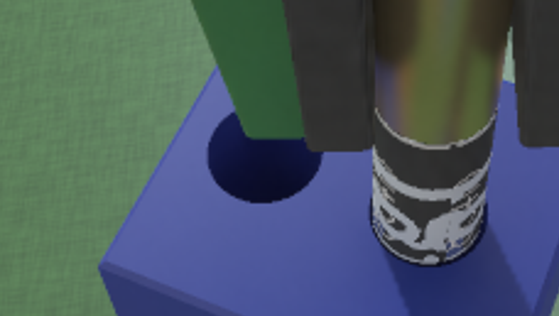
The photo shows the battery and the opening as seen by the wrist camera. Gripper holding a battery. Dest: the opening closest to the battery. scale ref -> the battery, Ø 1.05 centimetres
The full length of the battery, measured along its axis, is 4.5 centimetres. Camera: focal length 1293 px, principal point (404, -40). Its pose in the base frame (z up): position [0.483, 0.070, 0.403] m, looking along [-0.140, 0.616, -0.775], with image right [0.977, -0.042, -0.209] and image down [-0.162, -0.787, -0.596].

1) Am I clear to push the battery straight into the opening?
Yes. It's lined up and straight, so push it straight in.
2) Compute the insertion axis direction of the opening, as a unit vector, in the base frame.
[-0.22, 0.00, -0.97]
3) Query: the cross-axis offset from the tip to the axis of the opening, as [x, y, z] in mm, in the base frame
[0.2, 0.4, 0.0]
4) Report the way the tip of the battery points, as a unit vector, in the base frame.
[-0.23, -0.01, -0.97]
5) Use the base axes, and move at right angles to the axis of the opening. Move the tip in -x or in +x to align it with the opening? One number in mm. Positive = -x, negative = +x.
0
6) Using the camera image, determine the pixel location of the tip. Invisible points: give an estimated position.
(426, 214)
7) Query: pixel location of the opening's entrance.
(428, 211)
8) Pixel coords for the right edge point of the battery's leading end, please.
(479, 218)
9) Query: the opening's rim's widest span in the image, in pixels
119 px
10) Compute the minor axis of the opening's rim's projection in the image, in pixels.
107 px
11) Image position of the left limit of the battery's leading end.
(374, 210)
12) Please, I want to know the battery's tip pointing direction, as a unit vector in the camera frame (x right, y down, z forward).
[-0.02, 0.62, 0.78]
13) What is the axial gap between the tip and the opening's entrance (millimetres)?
0 mm
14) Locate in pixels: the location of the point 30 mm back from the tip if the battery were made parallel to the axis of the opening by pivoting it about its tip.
(438, 35)
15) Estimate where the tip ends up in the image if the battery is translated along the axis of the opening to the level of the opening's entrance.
(426, 215)
